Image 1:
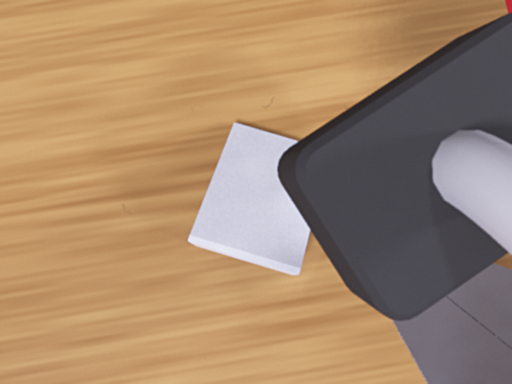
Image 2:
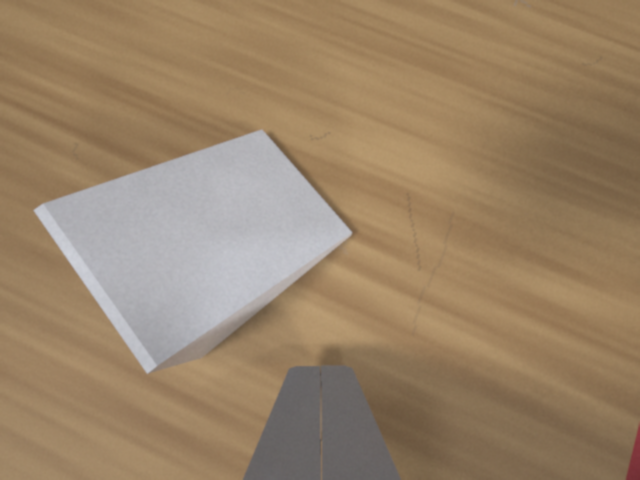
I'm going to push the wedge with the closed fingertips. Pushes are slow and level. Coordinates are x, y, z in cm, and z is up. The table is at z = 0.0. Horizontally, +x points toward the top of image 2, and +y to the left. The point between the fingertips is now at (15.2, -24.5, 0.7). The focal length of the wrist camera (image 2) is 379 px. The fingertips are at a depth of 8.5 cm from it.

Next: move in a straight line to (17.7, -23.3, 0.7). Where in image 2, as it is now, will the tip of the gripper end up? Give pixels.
(270, 269)

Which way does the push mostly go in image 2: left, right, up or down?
up

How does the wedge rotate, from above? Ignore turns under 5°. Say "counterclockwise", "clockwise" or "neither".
counterclockwise

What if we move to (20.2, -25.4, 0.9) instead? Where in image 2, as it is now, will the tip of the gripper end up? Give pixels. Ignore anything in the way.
(358, 167)
